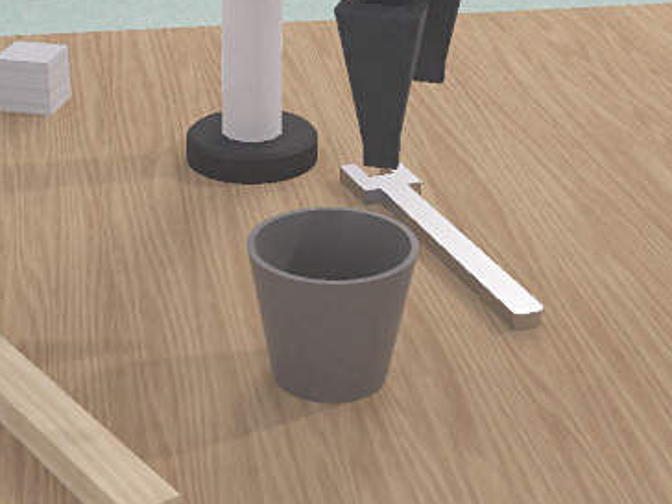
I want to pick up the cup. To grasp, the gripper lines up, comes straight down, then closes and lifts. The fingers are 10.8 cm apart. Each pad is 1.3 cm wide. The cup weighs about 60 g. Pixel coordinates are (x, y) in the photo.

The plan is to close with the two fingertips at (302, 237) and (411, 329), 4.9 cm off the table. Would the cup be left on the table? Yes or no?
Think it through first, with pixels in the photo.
Way in: clear.
The fingers overlap it by 2.5 cm from their tips.
Width at the pads: 8.0 cm
Once gripped, the pads press on it about 15° from head-on.
Weight: about 60 g
Center of mass: (330, 314), 1.4 cm horizontally from the middle of where it's gripped
The pads can hold that.
Answer: No
